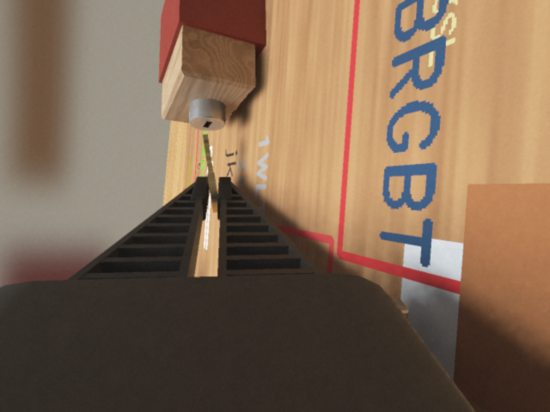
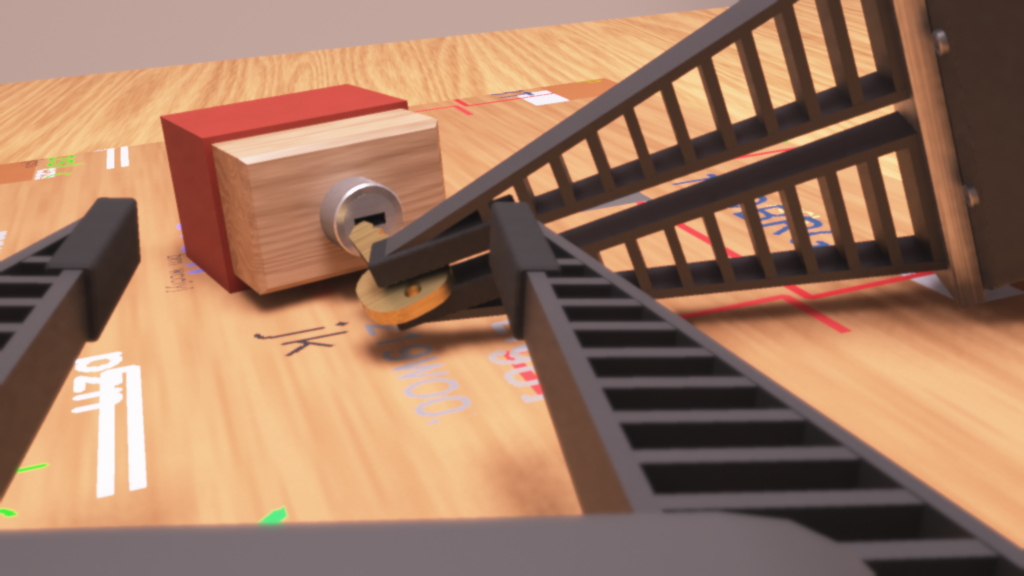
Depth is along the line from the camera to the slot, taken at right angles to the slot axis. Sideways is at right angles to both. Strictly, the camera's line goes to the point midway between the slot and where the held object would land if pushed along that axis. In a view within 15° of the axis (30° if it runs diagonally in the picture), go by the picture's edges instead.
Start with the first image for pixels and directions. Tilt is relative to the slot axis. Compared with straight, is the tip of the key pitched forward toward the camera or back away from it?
The tip is pitched forward toward the camera.

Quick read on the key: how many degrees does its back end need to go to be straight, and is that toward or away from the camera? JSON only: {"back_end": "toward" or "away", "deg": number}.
{"back_end": "toward", "deg": 9}

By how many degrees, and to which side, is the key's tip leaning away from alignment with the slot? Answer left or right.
9 degrees, left

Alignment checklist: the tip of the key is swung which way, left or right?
left

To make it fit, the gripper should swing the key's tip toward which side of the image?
Right

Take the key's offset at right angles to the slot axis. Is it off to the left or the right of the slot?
left

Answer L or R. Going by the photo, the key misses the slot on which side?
L

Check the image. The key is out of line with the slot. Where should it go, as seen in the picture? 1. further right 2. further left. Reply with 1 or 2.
1

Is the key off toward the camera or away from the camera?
away from the camera
